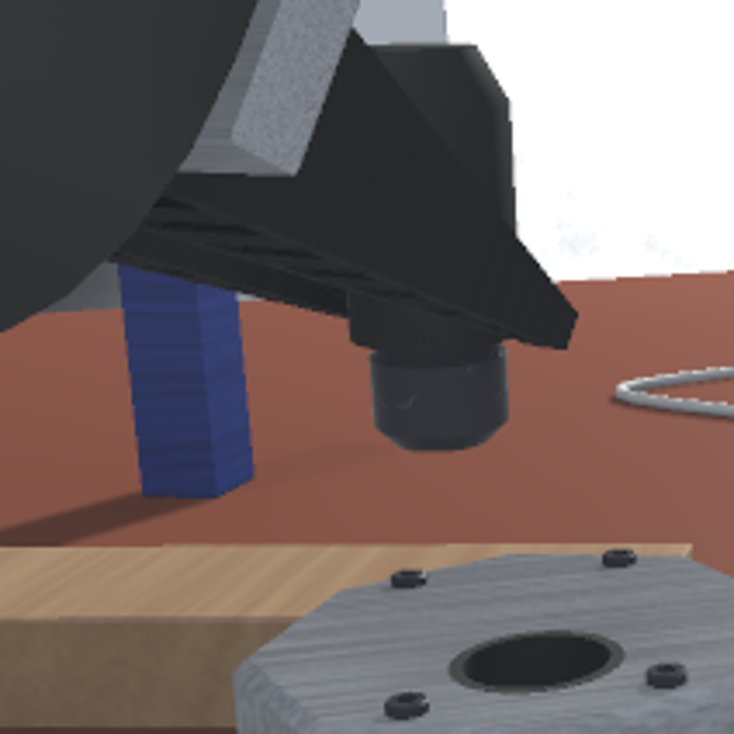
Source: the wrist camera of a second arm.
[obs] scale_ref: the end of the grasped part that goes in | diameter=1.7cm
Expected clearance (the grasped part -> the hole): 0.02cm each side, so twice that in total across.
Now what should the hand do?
Tilt the grasped part's back end 3° away from the camera, pivoting on its tip. Move the grasped part 9.4 mm right and 23.7 mm toward the camera. Then push it straight in.

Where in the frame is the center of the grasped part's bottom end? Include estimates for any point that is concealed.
[443, 439]

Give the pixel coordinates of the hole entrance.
[537, 660]

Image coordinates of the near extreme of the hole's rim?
[540, 687]

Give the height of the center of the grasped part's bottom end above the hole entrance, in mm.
22.5 mm

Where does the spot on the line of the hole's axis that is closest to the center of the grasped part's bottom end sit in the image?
[525, 477]

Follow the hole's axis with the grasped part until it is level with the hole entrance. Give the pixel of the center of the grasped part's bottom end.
[456, 606]
